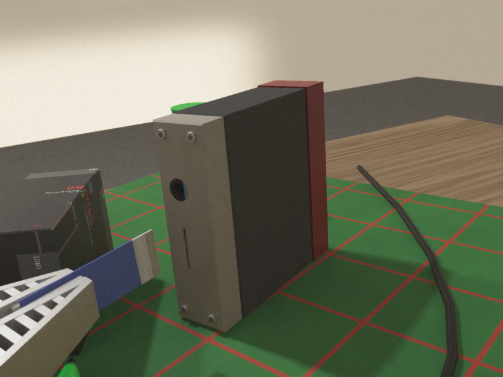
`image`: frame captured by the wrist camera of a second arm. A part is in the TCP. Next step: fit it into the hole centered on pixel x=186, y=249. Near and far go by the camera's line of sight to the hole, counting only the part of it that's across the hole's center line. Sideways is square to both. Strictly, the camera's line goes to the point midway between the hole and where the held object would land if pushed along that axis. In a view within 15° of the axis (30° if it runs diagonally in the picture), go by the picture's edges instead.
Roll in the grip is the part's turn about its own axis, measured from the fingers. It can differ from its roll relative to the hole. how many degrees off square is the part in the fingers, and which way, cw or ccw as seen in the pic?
4.0° ccw
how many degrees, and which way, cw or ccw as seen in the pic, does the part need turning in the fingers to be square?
4.0° cw
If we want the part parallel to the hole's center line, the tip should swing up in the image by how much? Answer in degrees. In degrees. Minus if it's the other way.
-0.7
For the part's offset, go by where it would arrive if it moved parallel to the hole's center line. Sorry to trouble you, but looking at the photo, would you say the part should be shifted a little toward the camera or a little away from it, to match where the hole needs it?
away
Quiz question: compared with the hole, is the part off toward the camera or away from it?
Toward it
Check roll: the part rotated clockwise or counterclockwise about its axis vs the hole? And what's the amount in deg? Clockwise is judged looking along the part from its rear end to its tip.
0.6° counterclockwise
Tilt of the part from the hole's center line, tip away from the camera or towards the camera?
towards
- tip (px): (155,251)
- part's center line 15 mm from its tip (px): (126,268)
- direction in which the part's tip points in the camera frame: [0.61, -0.35, 0.71]
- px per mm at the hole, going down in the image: 2.3
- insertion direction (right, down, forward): [0.57, -0.31, 0.76]
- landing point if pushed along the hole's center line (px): (190,231)
